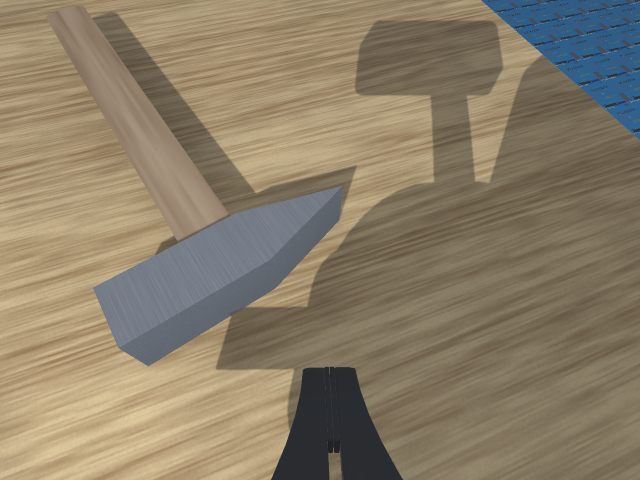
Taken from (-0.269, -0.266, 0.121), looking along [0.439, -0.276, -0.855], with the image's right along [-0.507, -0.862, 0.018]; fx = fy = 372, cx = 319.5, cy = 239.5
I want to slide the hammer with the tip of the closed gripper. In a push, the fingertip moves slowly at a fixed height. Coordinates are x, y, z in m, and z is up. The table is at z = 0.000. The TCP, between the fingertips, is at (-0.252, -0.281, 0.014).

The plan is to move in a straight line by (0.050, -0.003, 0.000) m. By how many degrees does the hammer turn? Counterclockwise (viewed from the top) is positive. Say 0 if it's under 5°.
15

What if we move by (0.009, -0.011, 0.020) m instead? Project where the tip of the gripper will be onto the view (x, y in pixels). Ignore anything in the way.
(351, 300)
